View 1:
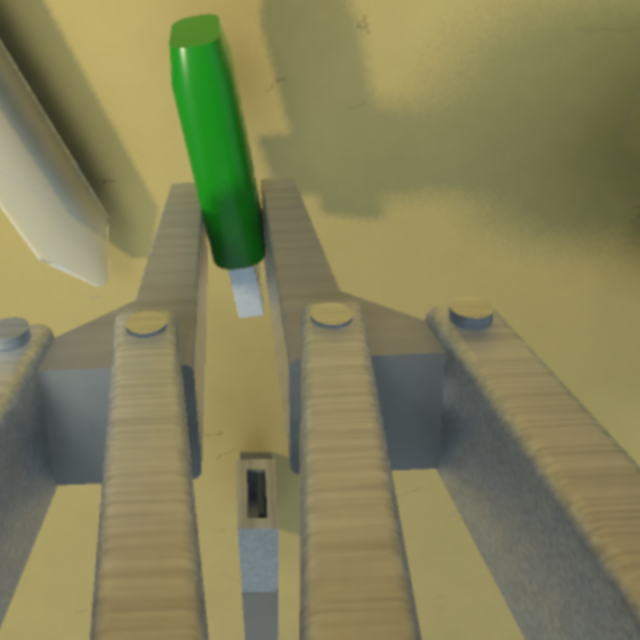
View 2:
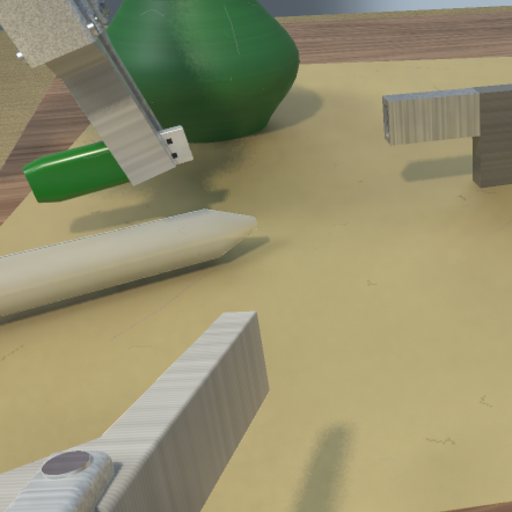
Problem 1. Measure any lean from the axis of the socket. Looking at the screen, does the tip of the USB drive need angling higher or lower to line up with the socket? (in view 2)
Lower
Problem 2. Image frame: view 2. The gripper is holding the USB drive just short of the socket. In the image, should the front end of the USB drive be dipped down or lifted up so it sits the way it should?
down
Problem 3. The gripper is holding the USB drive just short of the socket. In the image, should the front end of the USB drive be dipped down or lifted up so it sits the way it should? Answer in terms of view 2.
down
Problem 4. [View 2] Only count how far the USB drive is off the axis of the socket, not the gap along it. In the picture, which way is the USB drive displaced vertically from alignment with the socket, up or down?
Down
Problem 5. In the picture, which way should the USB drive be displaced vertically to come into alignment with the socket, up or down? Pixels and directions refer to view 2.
Up
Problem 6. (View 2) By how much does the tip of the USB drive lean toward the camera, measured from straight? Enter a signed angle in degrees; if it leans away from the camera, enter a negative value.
-5°
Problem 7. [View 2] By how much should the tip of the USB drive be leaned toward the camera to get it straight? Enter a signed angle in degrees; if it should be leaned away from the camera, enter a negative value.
5°
